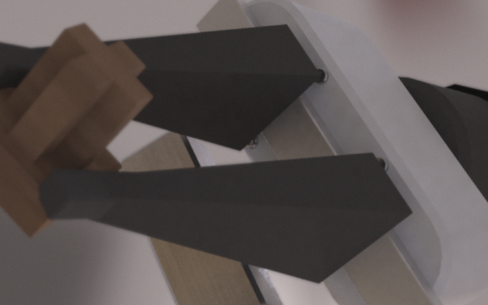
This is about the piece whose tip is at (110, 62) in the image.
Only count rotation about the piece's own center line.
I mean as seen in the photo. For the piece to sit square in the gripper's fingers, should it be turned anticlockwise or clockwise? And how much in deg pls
25.4° clockwise

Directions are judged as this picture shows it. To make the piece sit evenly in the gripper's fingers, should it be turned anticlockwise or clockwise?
Clockwise

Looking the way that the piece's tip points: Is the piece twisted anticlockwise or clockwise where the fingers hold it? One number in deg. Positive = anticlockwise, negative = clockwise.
-25.4

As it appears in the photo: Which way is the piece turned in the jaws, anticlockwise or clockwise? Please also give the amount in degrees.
25.4° anticlockwise
